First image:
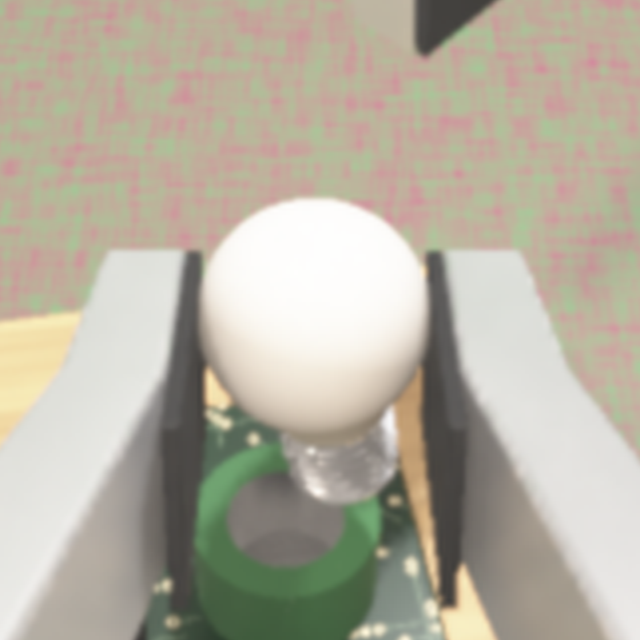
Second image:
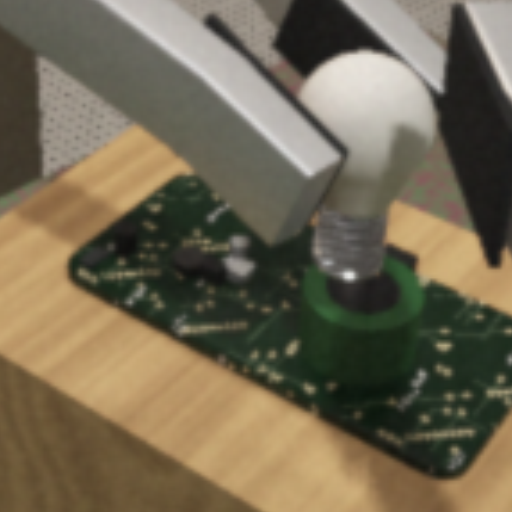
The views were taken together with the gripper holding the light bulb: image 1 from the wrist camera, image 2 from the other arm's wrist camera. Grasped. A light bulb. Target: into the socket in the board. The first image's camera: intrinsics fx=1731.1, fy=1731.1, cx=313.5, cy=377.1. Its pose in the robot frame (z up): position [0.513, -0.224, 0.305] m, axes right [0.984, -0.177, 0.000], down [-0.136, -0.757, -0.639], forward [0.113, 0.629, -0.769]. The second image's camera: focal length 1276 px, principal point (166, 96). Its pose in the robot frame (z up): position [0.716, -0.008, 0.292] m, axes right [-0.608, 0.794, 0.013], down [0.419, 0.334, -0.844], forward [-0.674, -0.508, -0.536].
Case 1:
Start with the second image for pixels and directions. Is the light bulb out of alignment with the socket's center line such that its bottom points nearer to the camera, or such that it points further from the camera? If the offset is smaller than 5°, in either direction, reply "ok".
nearer
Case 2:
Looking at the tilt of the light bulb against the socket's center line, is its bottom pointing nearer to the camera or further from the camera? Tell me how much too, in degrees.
nearer, 9°
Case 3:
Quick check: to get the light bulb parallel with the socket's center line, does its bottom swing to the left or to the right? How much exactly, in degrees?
0°
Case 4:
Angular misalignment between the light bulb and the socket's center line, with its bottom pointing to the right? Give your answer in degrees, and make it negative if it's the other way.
0
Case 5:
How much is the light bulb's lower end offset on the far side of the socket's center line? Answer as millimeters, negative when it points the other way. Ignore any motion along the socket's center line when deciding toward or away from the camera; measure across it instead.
-6.4
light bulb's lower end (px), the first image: (343, 459)
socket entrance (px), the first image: (286, 517)
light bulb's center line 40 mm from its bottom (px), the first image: (302, 262)
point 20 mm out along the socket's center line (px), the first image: (283, 422)
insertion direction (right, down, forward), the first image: [0.00, 0.64, 0.77]
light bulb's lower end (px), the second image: (347, 262)
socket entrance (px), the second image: (363, 288)
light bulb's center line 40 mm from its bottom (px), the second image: (369, 73)
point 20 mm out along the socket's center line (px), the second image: (372, 210)
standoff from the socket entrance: 11.6 mm
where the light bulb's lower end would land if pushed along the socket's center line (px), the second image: (341, 306)
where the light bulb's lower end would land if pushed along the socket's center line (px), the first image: (342, 513)
